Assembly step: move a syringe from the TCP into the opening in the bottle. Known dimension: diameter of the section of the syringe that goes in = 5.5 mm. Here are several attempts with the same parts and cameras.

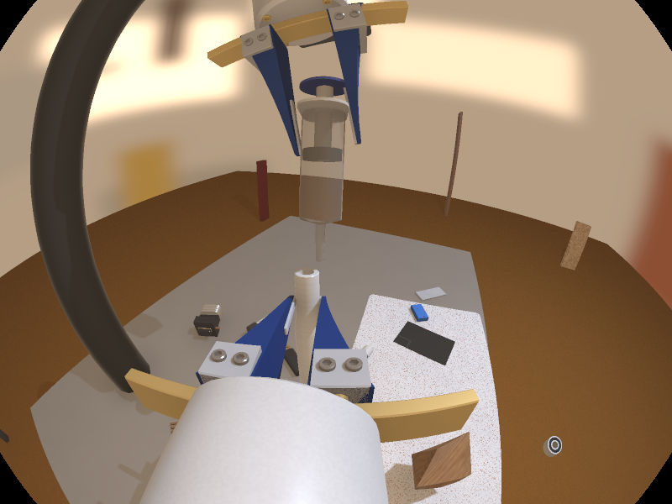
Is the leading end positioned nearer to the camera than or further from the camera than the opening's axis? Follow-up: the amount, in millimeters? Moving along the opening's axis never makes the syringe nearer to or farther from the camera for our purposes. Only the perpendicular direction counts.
Further, 4.1 mm

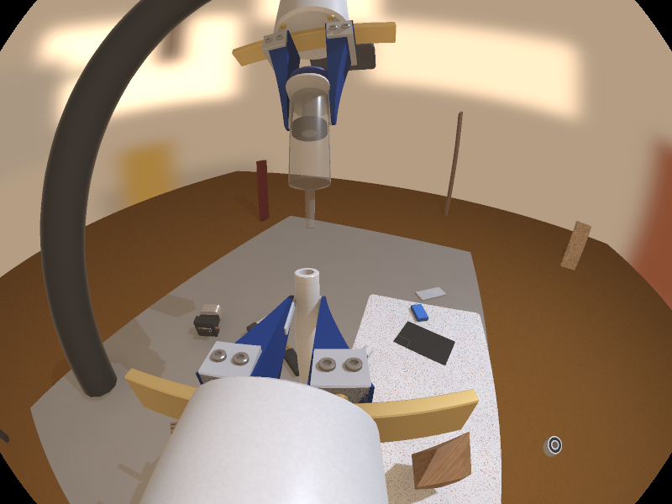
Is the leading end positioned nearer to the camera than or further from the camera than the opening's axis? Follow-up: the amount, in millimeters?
Nearer, 0.8 mm

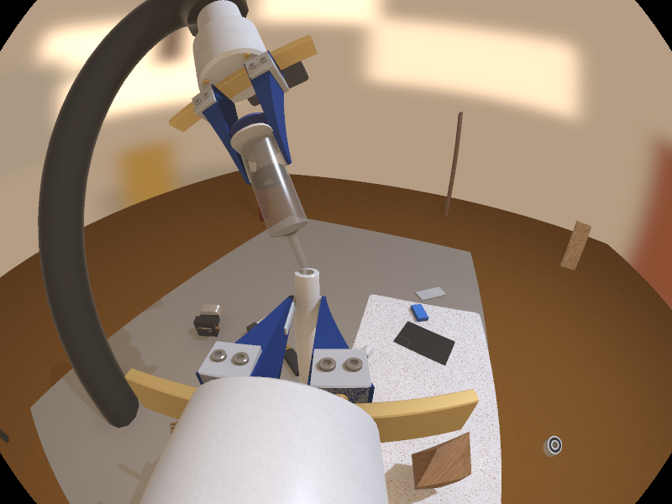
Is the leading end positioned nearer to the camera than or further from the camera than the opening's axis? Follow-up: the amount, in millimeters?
Further, 1.3 mm

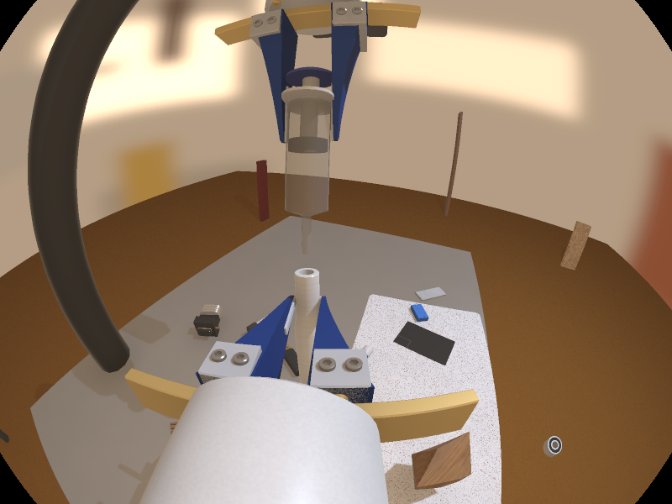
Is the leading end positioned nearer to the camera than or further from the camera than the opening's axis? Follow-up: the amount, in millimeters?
Further, 2.5 mm

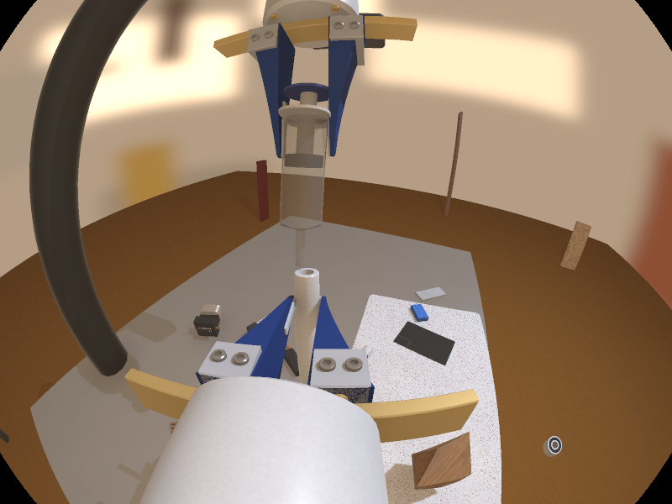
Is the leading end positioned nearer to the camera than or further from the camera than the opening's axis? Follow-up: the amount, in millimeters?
Further, 5.3 mm

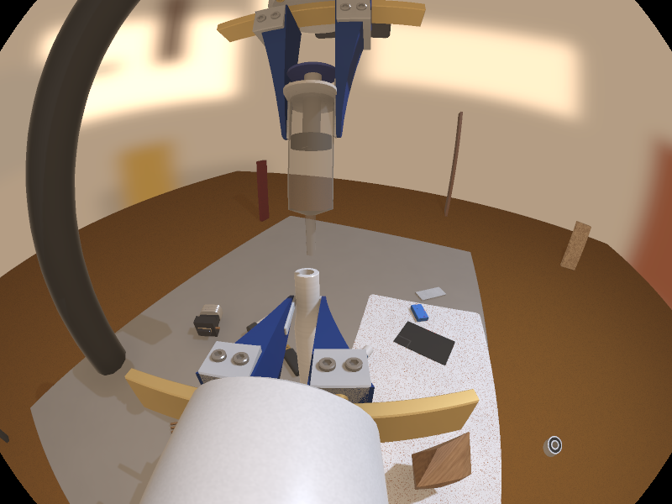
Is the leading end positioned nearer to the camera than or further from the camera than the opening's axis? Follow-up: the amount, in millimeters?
Nearer, 3.5 mm
